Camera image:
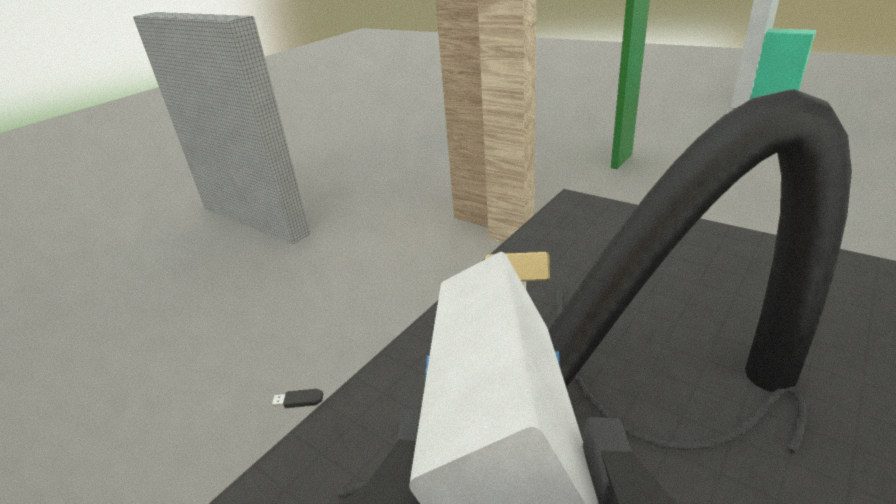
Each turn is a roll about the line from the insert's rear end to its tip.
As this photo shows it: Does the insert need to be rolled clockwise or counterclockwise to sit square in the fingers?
Clockwise
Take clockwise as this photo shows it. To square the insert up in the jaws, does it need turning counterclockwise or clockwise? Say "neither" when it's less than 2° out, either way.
Clockwise
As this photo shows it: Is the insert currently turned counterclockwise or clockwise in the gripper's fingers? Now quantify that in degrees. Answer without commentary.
Counterclockwise, 30.5°
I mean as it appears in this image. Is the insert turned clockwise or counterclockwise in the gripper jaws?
Counterclockwise
